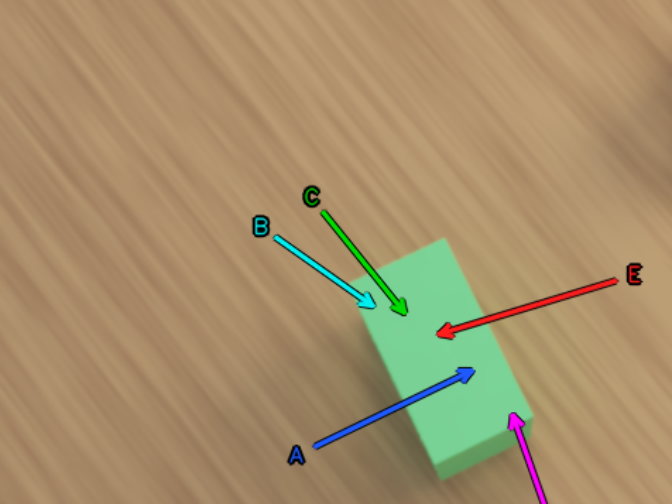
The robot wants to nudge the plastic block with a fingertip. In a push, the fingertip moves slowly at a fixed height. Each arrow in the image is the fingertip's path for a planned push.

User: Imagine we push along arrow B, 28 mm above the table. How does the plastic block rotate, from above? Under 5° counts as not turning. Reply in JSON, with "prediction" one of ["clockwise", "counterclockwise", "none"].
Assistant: {"prediction": "none"}

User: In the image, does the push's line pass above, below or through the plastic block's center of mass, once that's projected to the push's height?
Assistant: Through it

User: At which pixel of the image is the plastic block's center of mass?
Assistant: [442, 363]

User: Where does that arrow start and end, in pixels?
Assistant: From [276, 237] to [372, 305]
